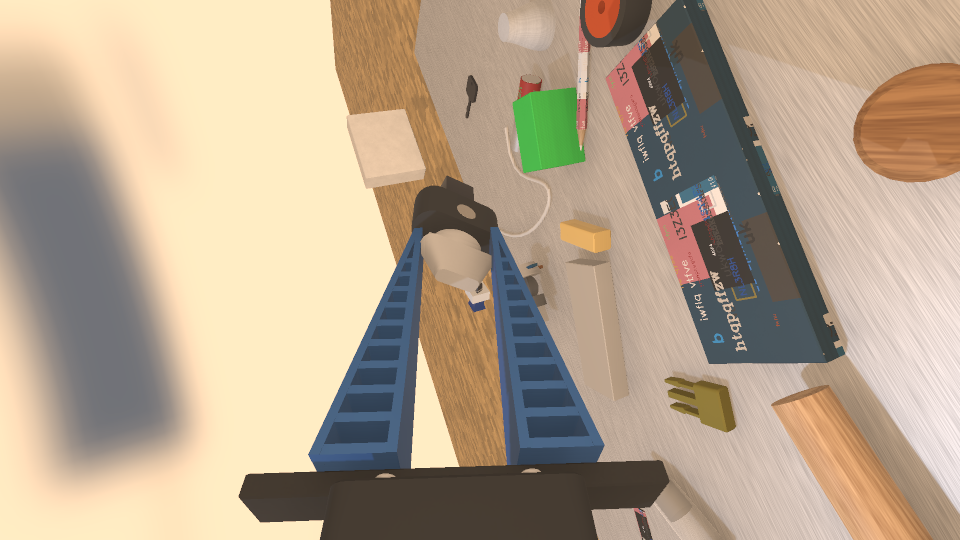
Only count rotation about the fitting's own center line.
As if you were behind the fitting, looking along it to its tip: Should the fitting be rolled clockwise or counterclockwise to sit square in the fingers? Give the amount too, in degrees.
27° counterclockwise
